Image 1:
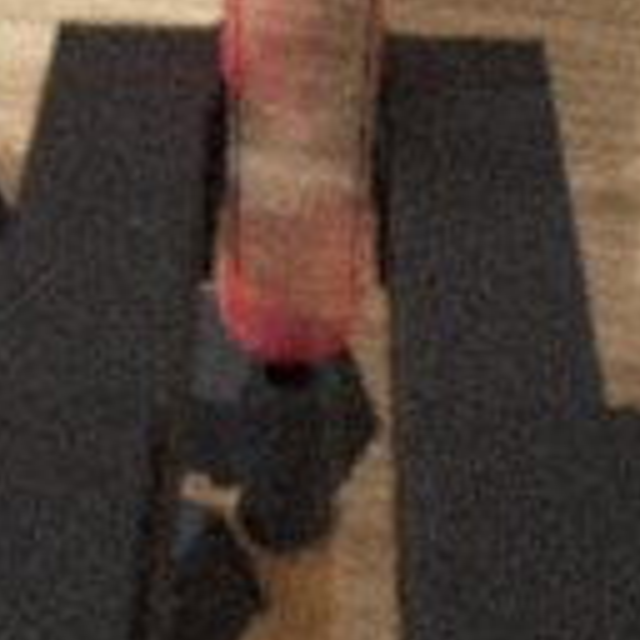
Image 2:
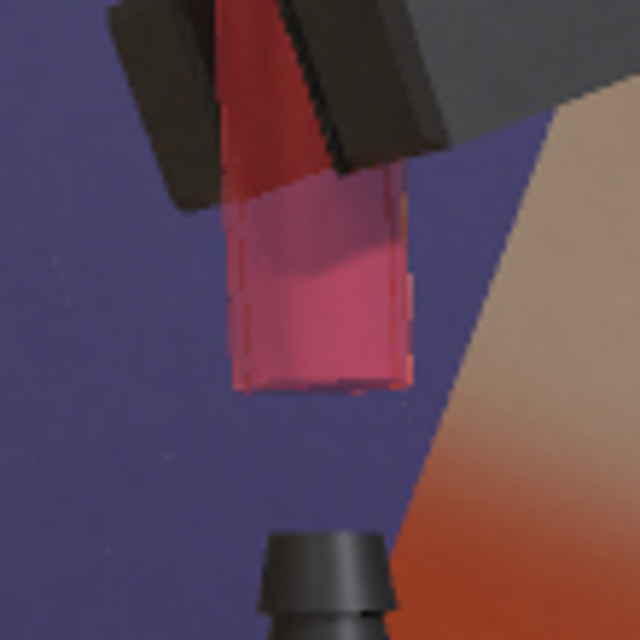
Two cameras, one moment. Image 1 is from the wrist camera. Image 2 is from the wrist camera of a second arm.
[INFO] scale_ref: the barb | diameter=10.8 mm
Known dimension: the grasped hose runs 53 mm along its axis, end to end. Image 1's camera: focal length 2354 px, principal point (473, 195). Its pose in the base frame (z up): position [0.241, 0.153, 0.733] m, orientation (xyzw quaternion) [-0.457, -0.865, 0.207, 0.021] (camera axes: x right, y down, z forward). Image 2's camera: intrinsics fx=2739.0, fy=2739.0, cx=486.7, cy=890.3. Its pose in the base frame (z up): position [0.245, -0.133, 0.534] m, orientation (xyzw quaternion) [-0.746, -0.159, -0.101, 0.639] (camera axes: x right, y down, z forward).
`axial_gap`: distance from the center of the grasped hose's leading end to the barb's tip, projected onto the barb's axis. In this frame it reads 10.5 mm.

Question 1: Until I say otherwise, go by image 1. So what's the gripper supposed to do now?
It's lined up and straight, so push it straight on.
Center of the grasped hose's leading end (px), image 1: (292, 305)
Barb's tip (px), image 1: (290, 370)
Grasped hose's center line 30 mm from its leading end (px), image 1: (301, 85)
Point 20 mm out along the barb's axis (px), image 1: (294, 241)
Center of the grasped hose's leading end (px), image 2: (322, 388)
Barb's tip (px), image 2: (325, 532)
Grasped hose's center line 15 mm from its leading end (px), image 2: (314, 181)
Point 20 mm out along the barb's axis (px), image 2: (317, 258)
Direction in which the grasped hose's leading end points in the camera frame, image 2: [0.03, 0.99, 0.13]
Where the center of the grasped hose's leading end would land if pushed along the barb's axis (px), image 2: (326, 532)
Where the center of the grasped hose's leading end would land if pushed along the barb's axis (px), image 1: (290, 371)

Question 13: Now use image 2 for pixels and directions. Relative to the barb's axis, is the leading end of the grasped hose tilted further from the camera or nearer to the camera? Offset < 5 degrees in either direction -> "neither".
neither
